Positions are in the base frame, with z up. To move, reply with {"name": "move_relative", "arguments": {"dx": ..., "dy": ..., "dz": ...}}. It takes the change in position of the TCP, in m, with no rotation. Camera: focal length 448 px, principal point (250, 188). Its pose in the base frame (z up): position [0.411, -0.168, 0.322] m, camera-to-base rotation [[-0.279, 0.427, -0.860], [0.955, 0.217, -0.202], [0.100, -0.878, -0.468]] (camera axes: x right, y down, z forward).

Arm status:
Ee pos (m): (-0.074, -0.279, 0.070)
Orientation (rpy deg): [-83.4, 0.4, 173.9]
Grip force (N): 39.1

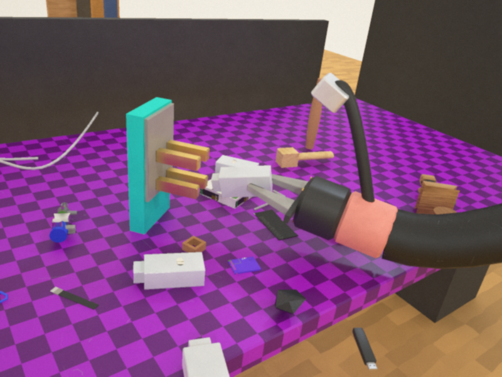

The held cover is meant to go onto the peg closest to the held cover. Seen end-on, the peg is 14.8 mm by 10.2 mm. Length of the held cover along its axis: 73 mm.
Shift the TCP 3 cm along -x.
{"name": "move_relative", "arguments": {"dx": -0.030, "dy": 0.000, "dz": 0.000}}
